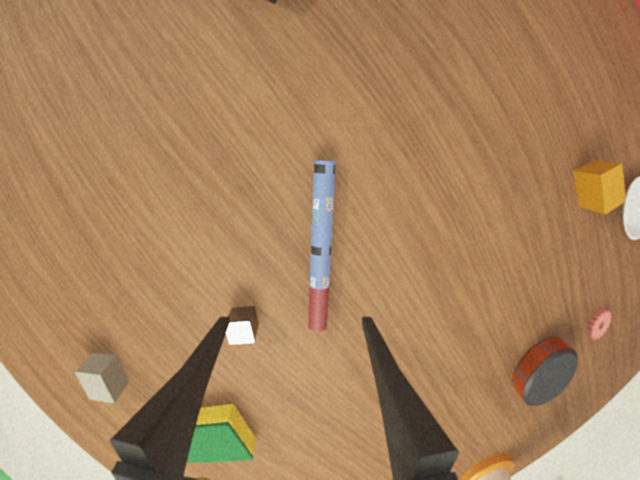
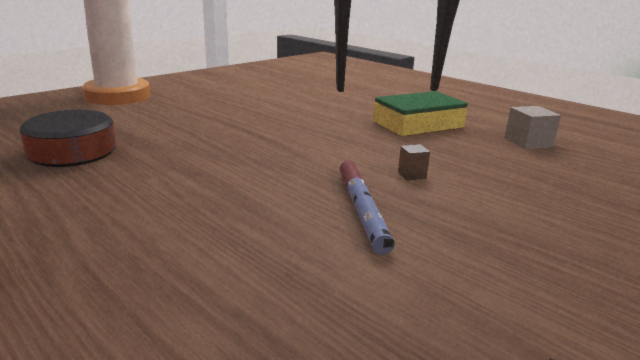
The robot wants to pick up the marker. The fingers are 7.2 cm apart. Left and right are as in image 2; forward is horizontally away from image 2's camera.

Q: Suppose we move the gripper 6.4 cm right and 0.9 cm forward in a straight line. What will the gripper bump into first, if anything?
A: Nothing
